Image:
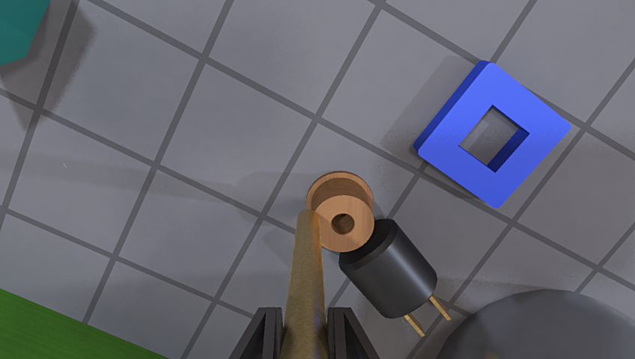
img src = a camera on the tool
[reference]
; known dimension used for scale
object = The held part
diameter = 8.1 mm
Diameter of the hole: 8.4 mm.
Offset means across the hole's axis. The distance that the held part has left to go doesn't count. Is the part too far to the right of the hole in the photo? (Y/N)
N

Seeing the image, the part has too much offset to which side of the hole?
The left

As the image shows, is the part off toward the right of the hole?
No

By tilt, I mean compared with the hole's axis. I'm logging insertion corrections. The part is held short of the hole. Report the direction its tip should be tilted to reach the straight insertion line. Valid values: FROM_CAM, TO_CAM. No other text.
TO_CAM

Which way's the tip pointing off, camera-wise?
Away from the camera.

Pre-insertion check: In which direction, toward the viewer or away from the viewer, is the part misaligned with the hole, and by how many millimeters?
Toward the viewer, 3 mm

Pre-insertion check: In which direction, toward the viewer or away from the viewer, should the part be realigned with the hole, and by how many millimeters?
Away from the viewer, 3 mm

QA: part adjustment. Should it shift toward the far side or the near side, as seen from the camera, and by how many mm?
Far side, 3 mm
